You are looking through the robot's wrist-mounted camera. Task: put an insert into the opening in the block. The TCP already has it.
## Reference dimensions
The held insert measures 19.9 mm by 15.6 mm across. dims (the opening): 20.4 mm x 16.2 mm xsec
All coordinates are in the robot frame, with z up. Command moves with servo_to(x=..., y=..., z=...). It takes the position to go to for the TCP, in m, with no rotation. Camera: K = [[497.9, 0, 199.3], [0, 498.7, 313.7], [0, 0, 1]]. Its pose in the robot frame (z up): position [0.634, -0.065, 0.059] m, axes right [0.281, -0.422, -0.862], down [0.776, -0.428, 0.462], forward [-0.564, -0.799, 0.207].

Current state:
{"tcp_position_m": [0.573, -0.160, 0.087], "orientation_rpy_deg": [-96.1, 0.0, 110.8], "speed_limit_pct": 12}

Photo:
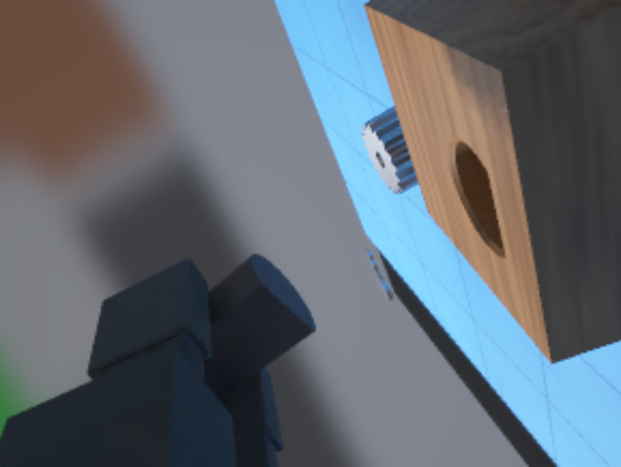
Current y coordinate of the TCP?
-0.160
